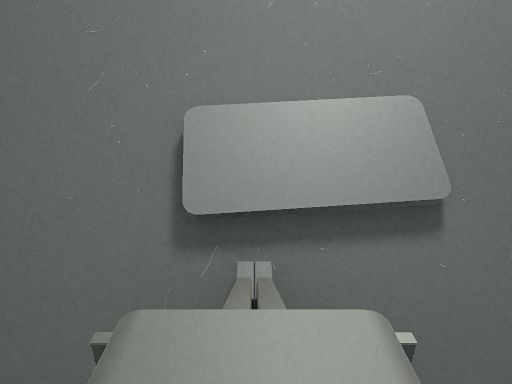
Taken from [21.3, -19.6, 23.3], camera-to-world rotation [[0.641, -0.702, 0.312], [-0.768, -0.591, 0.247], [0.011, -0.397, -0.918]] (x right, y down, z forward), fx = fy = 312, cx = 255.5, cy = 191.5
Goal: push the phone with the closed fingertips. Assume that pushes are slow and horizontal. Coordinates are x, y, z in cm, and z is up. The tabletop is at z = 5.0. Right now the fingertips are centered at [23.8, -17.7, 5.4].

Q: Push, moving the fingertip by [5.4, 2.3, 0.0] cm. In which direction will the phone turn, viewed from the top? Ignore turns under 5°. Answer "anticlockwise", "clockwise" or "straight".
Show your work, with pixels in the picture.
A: The push goes from [254, 266] to [280, 177].
In the picture, it goes mostly up.
The center of mass is at [310, 153].
The push's line passes left of the center of mass.
Pushing up, left of the center of mass, turns it clockwise.
Answer: clockwise

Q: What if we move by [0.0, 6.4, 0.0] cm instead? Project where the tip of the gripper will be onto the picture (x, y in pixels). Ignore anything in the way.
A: [174, 198]

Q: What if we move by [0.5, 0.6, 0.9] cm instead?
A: [252, 249]
